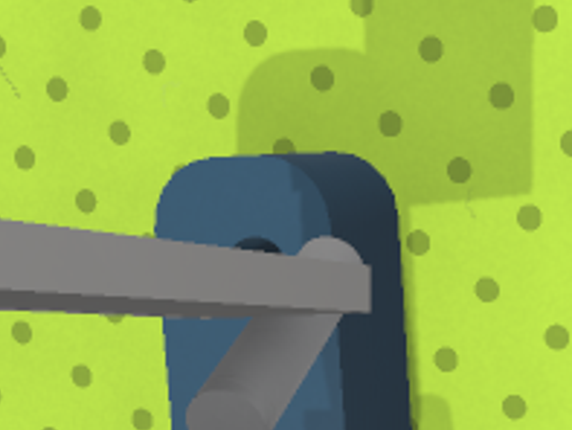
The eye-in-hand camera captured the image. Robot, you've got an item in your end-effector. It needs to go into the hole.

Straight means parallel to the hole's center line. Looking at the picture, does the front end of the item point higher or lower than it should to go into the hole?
higher

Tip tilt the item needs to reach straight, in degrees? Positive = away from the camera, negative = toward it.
-3°

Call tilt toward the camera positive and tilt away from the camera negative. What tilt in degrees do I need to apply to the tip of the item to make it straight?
+3°

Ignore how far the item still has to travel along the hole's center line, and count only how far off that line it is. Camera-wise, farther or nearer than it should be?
Nearer
